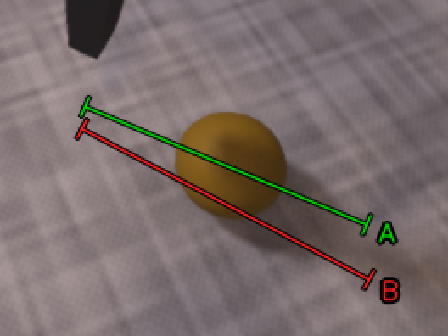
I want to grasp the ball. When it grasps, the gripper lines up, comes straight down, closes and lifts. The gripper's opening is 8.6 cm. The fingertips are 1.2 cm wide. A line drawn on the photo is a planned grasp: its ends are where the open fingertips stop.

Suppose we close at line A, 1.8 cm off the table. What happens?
It's held firmly, and lifts cleanly.
